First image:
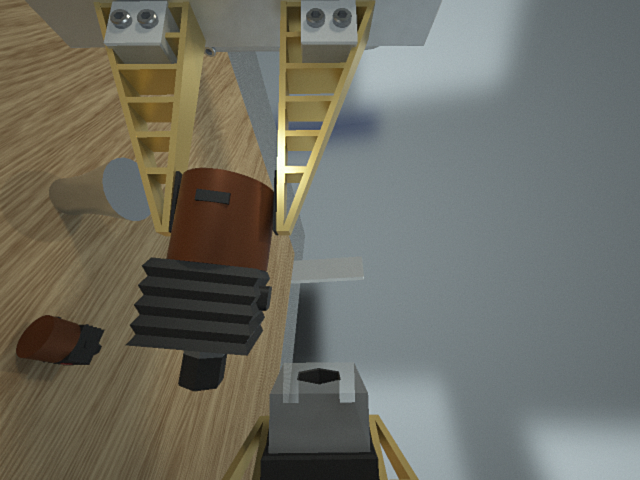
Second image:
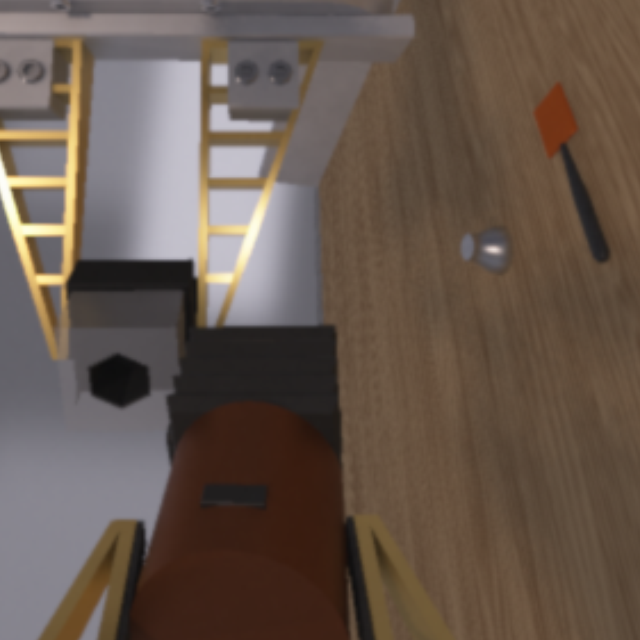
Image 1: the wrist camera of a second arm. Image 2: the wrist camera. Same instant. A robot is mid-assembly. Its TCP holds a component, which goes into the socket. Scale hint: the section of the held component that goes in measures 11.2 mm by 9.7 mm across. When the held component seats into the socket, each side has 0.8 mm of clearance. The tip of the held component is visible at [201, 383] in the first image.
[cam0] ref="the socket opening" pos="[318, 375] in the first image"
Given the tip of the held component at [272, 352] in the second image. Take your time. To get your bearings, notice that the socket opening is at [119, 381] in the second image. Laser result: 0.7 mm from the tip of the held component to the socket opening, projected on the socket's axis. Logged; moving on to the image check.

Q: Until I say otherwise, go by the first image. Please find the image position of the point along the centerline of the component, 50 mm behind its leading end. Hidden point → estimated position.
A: [231, 199]
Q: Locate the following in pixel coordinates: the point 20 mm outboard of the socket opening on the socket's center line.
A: [318, 304]
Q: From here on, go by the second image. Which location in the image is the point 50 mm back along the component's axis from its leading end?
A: [241, 624]
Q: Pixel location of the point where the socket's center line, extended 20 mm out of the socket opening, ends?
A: [96, 464]
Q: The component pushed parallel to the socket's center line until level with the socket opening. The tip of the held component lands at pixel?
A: [272, 350]
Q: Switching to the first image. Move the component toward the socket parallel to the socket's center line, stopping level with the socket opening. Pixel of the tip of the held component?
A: [201, 386]
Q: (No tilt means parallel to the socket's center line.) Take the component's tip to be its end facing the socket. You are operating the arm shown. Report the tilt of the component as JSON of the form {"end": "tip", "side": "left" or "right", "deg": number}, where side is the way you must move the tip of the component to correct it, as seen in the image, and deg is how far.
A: {"end": "tip", "side": "right", "deg": 6}
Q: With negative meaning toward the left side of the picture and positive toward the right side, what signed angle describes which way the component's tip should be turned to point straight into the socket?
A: +6°
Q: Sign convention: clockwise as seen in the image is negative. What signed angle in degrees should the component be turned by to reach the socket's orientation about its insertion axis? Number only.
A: -5
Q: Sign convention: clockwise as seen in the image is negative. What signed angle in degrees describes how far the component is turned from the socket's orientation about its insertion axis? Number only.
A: 5
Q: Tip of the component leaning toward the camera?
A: No
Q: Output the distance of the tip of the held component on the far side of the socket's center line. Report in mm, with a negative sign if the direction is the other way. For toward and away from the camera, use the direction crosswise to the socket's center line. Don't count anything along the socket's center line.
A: -1.2
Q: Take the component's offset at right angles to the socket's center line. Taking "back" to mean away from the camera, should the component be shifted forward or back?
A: back
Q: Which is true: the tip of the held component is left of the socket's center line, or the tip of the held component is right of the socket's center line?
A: Left
